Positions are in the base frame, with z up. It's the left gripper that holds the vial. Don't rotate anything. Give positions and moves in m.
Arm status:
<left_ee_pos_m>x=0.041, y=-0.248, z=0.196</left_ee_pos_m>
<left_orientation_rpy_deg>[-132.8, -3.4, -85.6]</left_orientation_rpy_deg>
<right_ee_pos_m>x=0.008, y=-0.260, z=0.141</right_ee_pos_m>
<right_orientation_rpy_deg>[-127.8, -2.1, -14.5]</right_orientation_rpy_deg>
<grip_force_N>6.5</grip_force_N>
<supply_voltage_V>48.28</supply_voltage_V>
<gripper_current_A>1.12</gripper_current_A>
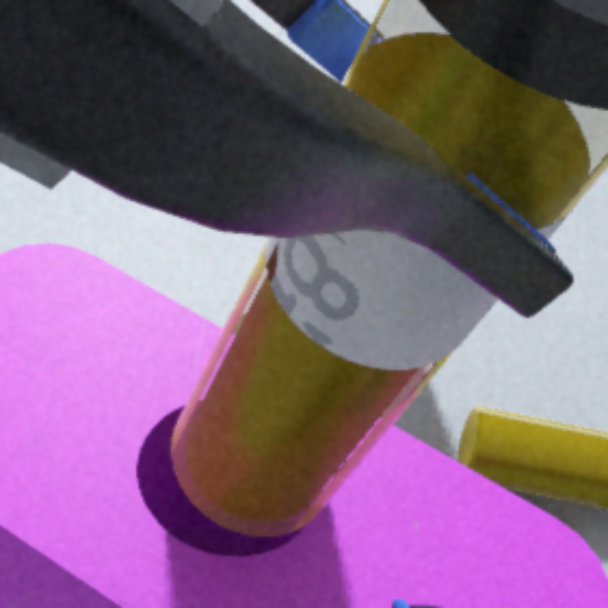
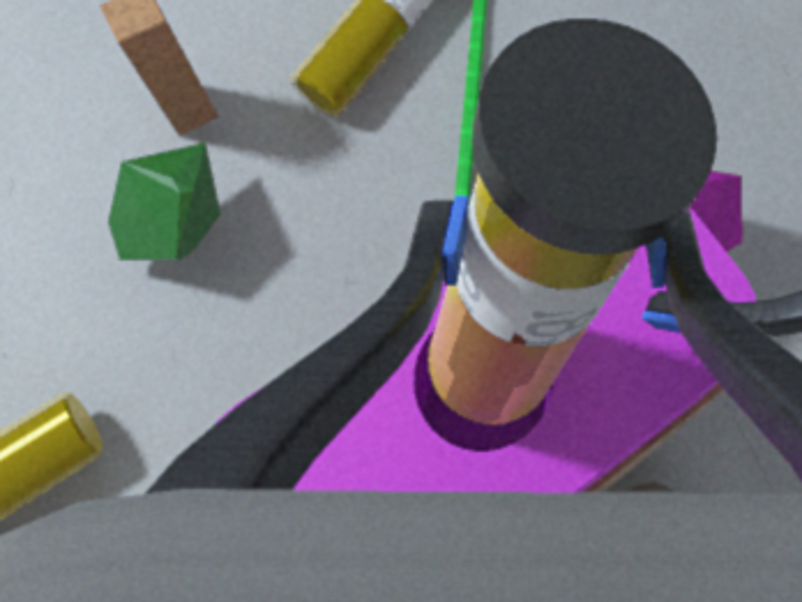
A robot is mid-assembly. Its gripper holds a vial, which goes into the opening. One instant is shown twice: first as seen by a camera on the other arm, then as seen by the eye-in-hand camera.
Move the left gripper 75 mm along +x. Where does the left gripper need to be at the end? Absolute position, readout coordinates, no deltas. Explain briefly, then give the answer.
Now at x=0.041, y=-0.248, z=0.196
Move by x=0.075, y=0.000, z=0.000
x: 0.041 + 0.075 = 0.116
y: -0.248 + 0.000 = -0.248
z: 0.196 + 0.000 = 0.196
Answer: x=0.116, y=-0.248, z=0.196
